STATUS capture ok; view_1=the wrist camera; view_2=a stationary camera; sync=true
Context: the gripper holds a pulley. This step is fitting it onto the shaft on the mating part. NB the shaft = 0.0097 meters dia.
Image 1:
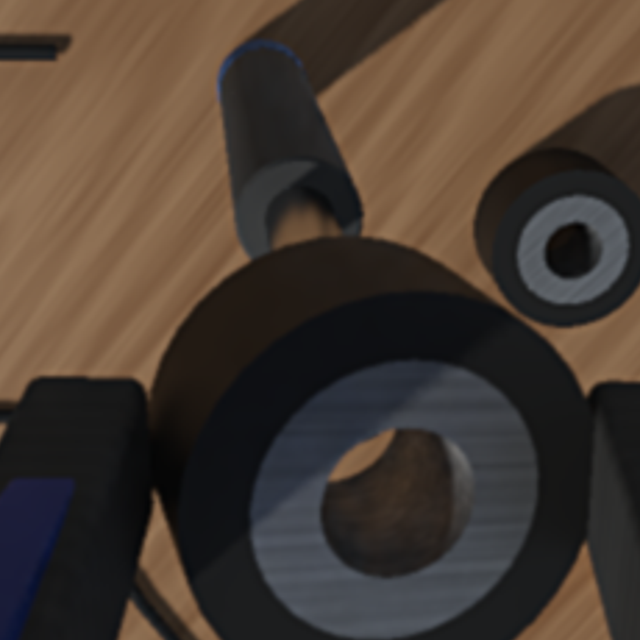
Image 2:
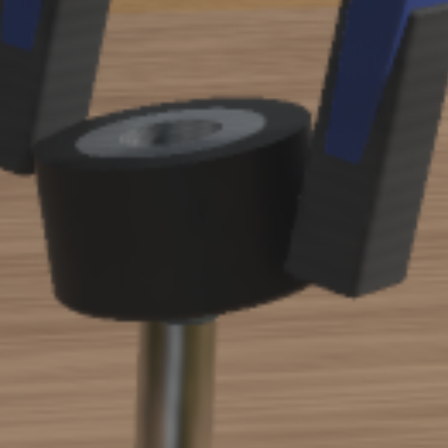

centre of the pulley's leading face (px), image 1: [332, 416]
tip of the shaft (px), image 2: [178, 313]
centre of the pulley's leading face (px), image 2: [192, 281]
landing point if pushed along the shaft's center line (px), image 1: [327, 394]
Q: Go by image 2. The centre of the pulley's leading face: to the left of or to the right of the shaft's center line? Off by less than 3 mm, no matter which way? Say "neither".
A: neither
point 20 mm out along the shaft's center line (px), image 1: [380, 507]
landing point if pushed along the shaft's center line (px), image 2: [191, 318]
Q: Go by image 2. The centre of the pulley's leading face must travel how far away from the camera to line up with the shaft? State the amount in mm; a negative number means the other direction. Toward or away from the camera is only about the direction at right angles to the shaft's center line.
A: 2
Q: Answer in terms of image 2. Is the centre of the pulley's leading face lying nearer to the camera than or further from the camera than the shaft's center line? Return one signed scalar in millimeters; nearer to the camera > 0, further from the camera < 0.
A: 2
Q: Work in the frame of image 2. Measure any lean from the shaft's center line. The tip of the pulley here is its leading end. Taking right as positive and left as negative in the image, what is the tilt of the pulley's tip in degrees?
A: 10°
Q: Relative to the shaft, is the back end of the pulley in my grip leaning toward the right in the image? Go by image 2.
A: No
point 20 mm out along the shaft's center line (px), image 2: [184, 157]
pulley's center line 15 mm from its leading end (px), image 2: [175, 163]
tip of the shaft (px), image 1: [350, 399]
